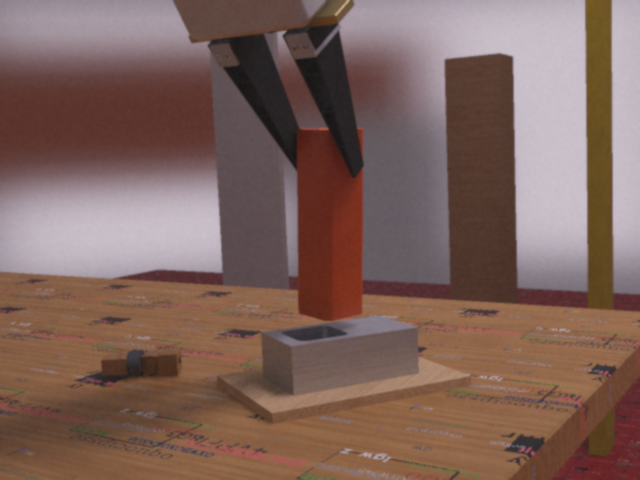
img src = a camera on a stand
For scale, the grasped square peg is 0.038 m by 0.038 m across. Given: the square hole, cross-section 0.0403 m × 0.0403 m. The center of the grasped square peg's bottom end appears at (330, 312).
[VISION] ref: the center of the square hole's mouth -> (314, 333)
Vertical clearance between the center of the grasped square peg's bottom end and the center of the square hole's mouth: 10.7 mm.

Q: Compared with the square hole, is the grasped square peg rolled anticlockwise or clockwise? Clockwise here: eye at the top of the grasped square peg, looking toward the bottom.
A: anticlockwise
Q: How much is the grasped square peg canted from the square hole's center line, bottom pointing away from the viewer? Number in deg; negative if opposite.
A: 4
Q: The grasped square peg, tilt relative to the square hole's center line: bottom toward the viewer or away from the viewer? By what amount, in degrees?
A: away, 4°
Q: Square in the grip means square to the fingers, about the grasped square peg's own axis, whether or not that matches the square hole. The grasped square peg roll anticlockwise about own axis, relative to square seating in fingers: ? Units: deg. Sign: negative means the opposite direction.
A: -15
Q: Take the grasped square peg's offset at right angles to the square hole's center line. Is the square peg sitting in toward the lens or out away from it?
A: out
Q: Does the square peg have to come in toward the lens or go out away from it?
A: in
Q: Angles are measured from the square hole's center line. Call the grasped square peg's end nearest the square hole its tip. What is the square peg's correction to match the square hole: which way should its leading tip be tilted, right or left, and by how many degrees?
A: Right, 2 degrees
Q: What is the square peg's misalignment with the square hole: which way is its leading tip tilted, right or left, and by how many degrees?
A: Left, 2 degrees
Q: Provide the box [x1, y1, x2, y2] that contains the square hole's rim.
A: [278, 325, 351, 342]
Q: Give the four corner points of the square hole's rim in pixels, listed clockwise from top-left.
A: (278, 332), (326, 325), (351, 334), (300, 342)
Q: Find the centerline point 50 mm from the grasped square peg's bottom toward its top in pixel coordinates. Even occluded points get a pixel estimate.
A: (330, 247)
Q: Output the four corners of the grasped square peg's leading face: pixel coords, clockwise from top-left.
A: (294, 312), (332, 304), (365, 313), (328, 322)
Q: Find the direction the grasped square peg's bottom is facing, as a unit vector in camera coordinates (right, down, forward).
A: [0.00, 0.99, 0.16]
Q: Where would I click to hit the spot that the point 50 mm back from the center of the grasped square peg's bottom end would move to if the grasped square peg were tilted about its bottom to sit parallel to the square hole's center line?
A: (327, 247)
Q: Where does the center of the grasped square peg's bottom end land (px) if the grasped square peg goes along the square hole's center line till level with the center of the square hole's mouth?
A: (330, 326)
